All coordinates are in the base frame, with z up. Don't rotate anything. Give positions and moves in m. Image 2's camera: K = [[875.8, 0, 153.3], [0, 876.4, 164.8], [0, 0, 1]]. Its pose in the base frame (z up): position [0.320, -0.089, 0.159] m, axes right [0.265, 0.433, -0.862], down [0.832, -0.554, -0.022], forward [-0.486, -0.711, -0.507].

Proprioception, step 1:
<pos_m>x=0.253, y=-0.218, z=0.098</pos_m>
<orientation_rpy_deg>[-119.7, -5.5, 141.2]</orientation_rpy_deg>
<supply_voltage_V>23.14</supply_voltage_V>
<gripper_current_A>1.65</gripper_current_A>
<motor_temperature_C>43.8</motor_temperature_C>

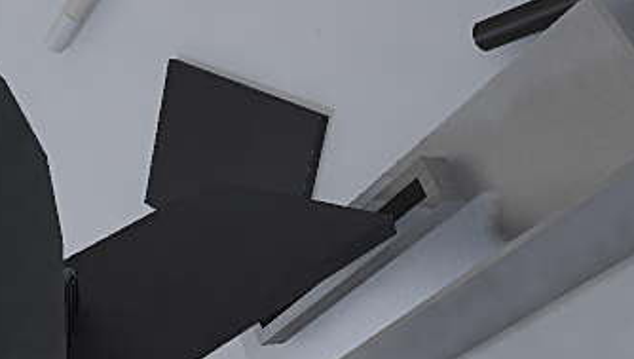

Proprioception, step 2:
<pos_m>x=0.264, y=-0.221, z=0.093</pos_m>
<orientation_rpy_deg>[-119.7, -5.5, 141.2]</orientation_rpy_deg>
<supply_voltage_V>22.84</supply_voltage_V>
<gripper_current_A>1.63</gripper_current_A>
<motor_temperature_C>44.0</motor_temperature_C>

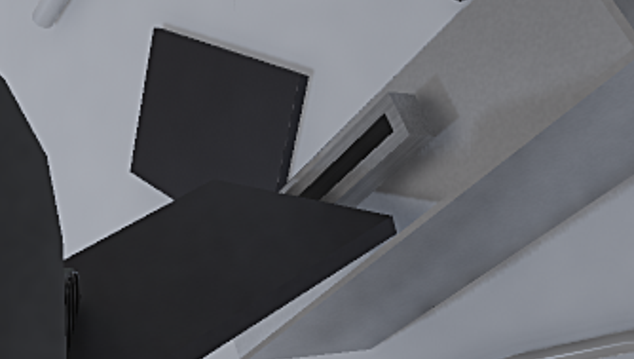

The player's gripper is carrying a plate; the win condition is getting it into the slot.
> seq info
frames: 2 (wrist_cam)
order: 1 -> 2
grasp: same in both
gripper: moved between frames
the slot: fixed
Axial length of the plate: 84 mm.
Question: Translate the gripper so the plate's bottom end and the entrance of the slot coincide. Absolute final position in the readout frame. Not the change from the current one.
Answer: x=0.264, y=-0.222, z=0.090
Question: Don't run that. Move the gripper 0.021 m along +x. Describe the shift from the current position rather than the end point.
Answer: x=0.021, y=0.000, z=0.000
